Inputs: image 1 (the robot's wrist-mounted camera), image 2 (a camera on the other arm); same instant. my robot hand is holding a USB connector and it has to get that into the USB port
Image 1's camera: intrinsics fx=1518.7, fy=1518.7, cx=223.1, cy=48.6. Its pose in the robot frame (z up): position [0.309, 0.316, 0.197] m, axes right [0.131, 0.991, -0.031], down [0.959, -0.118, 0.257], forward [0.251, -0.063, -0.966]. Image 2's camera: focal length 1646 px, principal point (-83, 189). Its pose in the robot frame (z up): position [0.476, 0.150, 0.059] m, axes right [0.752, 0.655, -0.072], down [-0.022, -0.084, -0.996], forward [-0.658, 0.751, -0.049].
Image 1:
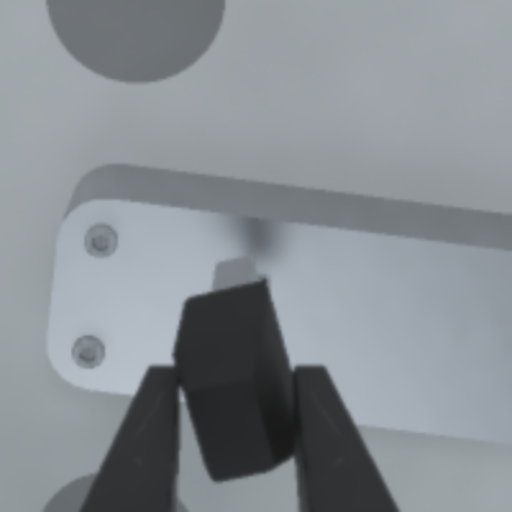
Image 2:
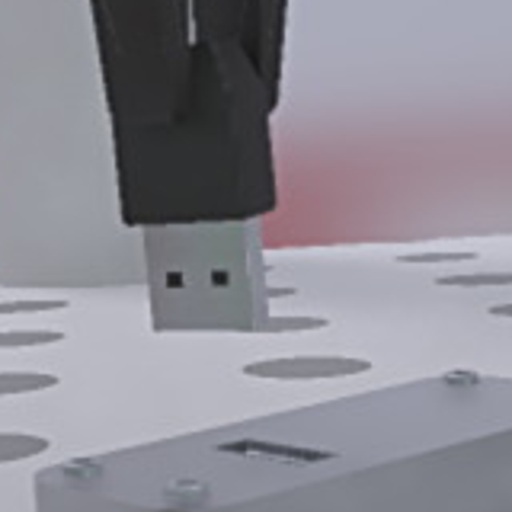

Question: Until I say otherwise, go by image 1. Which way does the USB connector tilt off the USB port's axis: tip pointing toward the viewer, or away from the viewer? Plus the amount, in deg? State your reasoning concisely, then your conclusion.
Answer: If it were straight, the USB connector would be seen about 24° from end-on
It's seen about 24° from end-on
Its rear end leans 24 - 24 = 0°
So: 0 degrees
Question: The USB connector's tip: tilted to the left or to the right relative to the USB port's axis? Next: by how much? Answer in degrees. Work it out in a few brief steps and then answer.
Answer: Tip at (247, 304)
30 mm back along its center line: (231, 427)
If it were straight, that would be at (242, 432)
The difference has a component of 11.1 px to the left
At about 10.19 px/mm, that's 11.1 / 10.19 = 1.1 mm
Its rear end leans asin(1.1 / 30) = 2° that way, so its tip points to the right
So: 2 degrees right
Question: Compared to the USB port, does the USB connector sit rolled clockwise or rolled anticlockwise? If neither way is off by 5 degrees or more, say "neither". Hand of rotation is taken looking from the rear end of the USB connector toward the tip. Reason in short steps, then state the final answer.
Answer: Across its tip, its midline runs from (228, 308) to (265, 300)
Matched to the USB port, that would run from (228, 301) to (266, 307)
So it's rolled about 22° anticlockwise
So: anticlockwise
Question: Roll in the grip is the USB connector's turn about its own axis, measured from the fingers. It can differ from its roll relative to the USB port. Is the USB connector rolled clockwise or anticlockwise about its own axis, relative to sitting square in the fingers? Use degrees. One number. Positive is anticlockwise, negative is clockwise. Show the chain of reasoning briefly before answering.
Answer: Across its tip, its midline runs from (228, 308) to (265, 300)
Square in the fingers, that would run from (227, 304) to (266, 305)
So it's rolled about 15° anticlockwise
So: 15
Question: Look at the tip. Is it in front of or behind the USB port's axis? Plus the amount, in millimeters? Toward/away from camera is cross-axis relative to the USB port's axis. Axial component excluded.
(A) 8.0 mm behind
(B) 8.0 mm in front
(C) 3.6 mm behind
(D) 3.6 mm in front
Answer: B
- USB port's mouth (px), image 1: (241, 320)
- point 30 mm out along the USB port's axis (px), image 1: (236, 440)
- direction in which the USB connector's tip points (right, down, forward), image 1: [0.07, -0.24, 0.97]
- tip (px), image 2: (210, 328)
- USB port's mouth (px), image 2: (273, 451)
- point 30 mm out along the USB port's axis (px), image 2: (255, 166)
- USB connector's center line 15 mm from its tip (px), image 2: (196, 190)
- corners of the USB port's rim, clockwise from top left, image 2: (212, 448), (247, 439), (336, 455), (301, 464)
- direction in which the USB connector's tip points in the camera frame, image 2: [0.11, 0.99, 0.06]
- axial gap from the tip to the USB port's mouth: 12.5 mm
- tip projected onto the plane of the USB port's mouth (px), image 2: (218, 442)
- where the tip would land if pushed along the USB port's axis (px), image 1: (248, 262)
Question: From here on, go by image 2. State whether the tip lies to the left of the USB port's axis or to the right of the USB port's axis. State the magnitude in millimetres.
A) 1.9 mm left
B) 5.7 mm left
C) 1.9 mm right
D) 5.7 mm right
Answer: B
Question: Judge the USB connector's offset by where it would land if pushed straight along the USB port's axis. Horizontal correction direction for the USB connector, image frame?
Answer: right
